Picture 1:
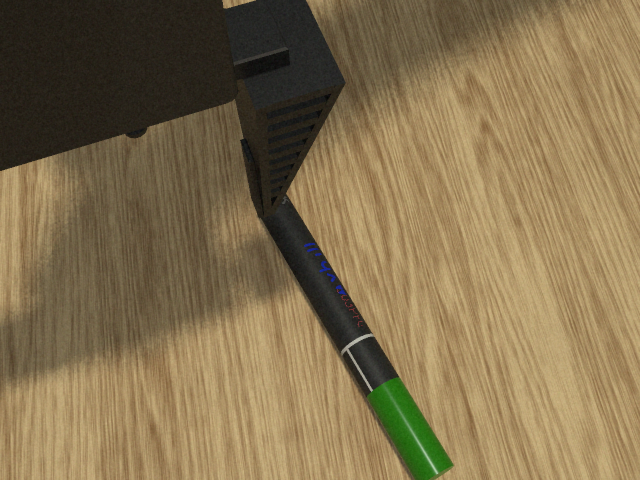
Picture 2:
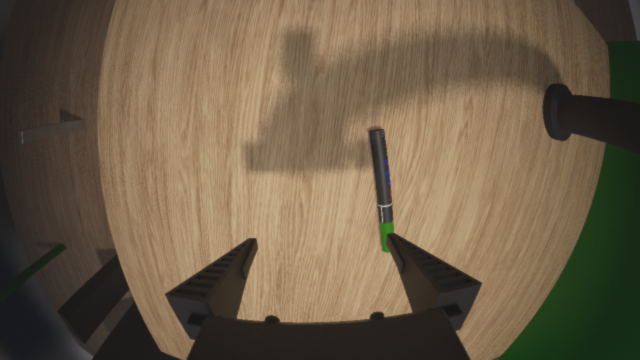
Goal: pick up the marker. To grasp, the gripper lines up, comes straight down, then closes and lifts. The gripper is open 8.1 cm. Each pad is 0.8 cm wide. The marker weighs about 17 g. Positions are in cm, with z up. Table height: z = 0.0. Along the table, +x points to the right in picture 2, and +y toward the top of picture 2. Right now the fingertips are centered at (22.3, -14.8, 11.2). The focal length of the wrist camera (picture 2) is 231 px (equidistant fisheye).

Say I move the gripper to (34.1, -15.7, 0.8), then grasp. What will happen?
A finger hits the marker on the way in.

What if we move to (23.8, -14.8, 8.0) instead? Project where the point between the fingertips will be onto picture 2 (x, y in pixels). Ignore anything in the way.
(341, 219)
